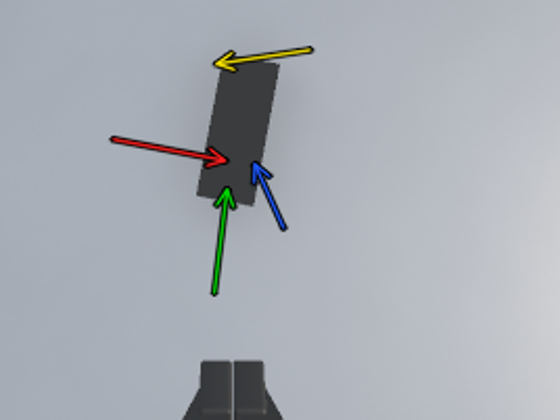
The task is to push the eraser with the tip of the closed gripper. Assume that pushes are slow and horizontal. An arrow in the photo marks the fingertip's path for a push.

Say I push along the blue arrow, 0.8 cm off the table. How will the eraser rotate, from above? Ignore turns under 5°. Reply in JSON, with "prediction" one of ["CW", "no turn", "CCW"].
{"prediction": "CW"}
